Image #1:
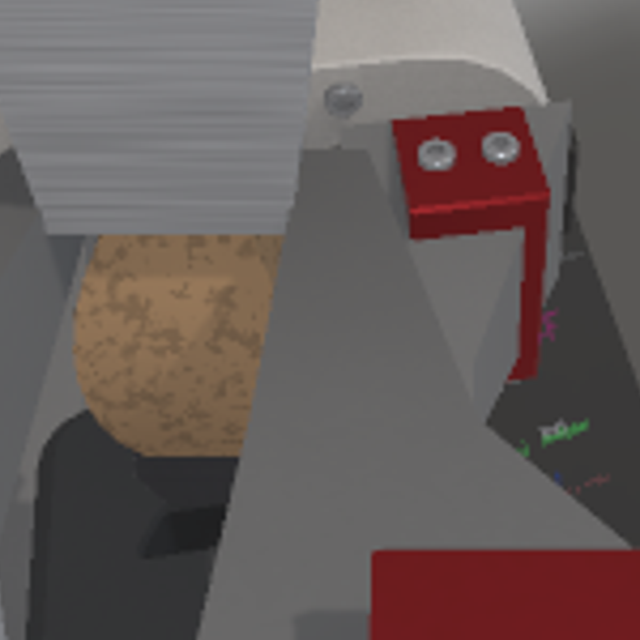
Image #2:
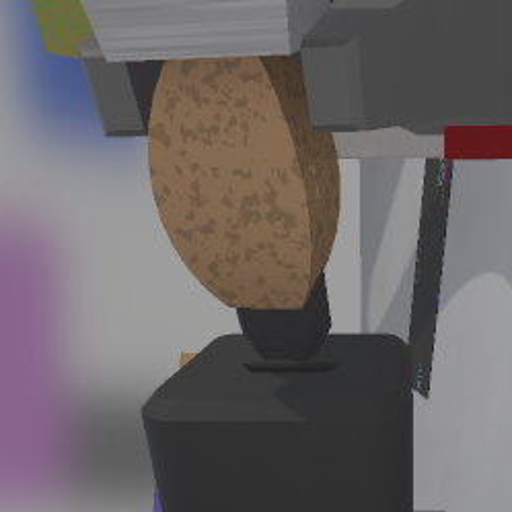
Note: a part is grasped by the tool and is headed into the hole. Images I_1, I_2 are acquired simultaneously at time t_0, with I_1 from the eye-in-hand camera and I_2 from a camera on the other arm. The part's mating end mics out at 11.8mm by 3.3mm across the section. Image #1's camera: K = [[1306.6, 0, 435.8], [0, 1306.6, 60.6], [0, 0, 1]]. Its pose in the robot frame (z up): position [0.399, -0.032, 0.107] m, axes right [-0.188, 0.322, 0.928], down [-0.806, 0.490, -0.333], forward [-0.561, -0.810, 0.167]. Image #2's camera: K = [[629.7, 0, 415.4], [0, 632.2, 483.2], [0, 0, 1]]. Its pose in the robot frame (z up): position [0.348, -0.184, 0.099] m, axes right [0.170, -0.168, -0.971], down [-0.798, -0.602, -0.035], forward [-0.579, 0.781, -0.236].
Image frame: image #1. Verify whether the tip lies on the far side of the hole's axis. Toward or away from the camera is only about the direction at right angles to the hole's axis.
Yes

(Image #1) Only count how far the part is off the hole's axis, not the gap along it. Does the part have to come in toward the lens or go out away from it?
in
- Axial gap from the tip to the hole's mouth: 2.0 mm
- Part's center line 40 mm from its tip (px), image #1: x=174, y=80
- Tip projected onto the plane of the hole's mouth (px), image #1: x=215, y=504
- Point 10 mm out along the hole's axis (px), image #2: x=283, y=287
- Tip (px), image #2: x=287, y=356
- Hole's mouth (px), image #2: x=291, y=367
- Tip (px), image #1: x=213, y=492
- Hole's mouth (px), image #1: x=216, y=522
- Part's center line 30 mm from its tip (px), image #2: x=230, y=71

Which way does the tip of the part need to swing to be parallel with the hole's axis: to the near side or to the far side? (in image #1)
Far side

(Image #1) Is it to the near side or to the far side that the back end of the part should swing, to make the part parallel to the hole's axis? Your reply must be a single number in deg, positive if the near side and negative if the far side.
13

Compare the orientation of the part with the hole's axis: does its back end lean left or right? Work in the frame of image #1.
Right

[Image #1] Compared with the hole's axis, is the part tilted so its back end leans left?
No
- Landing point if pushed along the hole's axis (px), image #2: x=288, y=371

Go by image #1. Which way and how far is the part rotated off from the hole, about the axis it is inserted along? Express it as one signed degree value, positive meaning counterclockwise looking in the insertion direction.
-8°

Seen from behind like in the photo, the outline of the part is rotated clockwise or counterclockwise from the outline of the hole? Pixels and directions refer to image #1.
clockwise
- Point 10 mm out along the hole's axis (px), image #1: x=202, y=459
